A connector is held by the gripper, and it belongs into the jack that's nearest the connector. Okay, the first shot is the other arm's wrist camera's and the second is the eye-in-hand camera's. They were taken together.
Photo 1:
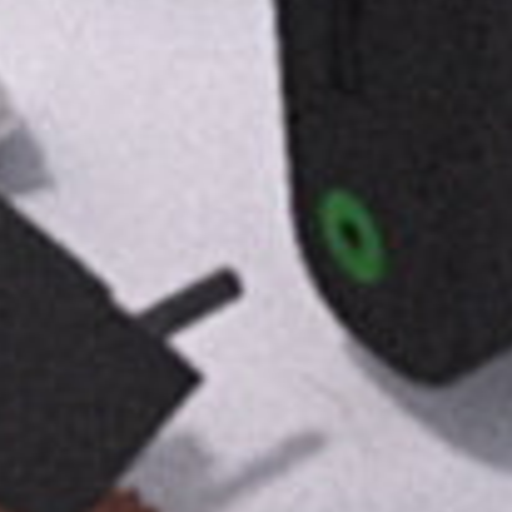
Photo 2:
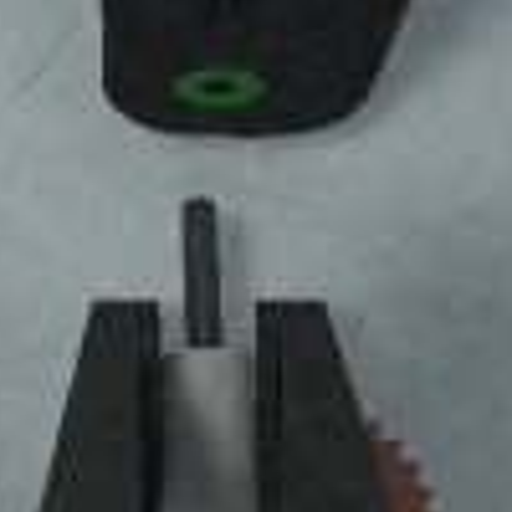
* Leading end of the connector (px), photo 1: (236, 279)
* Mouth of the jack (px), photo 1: (352, 237)
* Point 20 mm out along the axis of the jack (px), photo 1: (200, 316)
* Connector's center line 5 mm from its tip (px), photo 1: (198, 300)
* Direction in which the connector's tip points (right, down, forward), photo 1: [0.77, -0.51, 0.37]
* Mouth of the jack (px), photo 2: (219, 87)
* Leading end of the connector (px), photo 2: (198, 201)
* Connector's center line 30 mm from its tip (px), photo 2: (209, 467)
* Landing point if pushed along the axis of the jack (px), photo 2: (197, 87)
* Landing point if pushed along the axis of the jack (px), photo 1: (338, 227)
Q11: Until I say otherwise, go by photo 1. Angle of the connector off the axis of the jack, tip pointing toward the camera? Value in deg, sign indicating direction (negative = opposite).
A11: -1
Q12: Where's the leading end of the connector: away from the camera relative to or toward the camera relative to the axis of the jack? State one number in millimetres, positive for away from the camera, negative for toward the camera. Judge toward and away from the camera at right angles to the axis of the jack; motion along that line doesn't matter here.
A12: 2.0
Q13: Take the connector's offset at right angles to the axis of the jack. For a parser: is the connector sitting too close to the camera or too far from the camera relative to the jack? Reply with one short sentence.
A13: It is too far from the camera.
